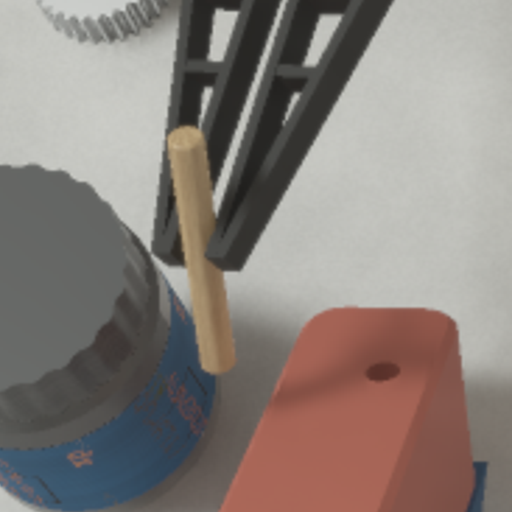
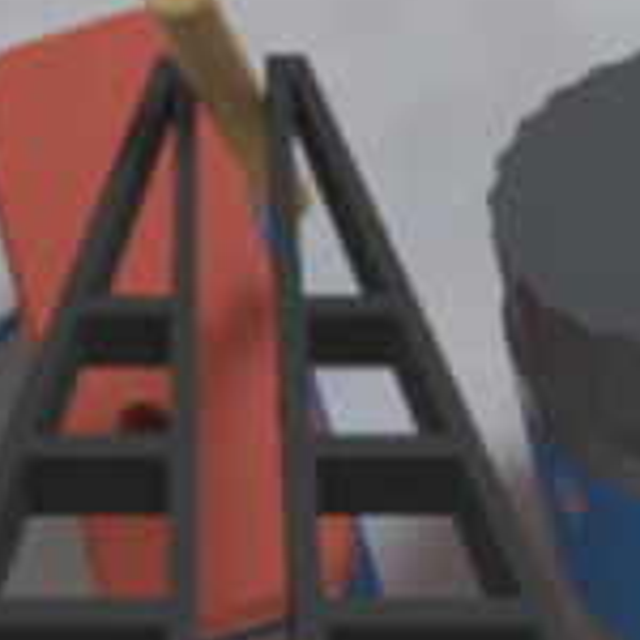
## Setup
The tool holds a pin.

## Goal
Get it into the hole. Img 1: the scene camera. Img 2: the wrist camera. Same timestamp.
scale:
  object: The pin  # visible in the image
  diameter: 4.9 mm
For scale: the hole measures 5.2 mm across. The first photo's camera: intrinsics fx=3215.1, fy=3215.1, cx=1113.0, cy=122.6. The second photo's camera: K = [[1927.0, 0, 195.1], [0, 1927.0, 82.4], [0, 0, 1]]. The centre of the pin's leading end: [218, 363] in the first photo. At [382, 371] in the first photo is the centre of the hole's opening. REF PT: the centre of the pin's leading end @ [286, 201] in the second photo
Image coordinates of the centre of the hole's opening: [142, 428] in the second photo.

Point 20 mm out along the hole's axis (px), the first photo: [368, 258]
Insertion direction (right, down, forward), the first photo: [0.00, 0.87, 0.48]
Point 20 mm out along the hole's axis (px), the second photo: [108, 402]
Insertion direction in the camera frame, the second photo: [0.12, 0.28, 0.95]
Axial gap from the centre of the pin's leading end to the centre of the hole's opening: 10.4 mm
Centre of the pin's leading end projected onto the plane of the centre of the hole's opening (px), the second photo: [294, 225]
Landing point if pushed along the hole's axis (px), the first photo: [227, 423]

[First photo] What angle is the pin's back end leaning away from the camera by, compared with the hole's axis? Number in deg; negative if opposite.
-11

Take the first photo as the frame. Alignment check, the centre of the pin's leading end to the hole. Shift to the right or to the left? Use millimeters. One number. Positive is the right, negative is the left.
+23.0

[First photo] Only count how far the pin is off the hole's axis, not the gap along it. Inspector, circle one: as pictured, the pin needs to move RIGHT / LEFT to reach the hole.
Right

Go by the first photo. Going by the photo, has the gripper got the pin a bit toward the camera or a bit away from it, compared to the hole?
A bit toward the camera, 7.5 mm.

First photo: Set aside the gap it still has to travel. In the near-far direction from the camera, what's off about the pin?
It's too near the camera.

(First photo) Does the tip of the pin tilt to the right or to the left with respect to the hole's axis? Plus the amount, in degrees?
Left, 1 deg
